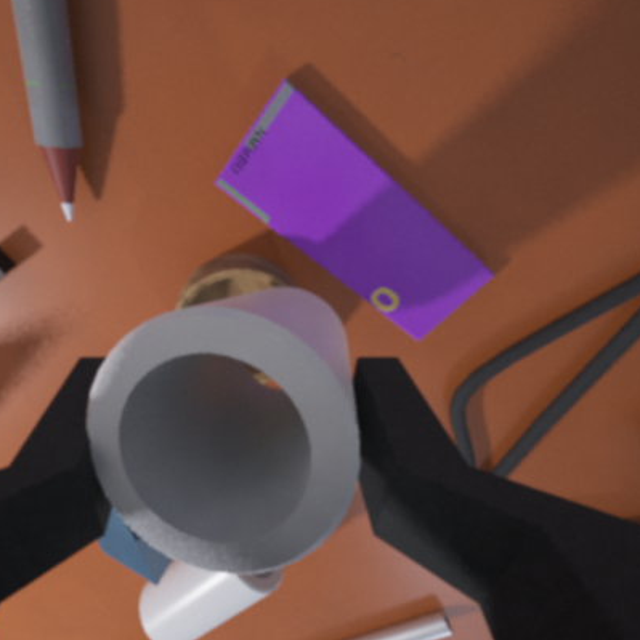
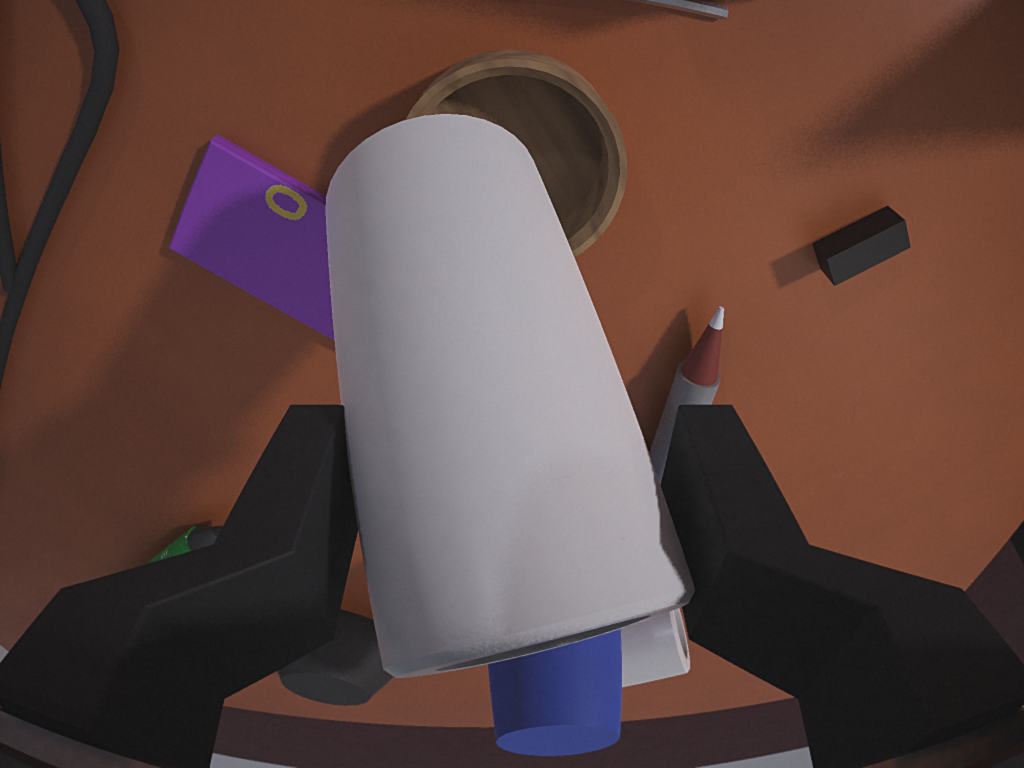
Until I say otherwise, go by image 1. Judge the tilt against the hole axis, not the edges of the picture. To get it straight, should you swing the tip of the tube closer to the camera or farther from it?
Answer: closer
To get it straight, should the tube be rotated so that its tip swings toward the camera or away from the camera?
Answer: Toward the camera
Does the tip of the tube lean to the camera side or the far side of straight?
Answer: It leans to the far side, by 23°.
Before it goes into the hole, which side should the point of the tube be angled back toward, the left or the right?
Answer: It should be angled back toward the left.
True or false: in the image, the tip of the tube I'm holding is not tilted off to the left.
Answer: True
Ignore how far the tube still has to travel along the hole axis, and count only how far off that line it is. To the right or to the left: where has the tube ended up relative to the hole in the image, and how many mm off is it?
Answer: To the right, 14.2 mm
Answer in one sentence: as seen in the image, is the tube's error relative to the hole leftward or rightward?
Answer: Its error is rightward.
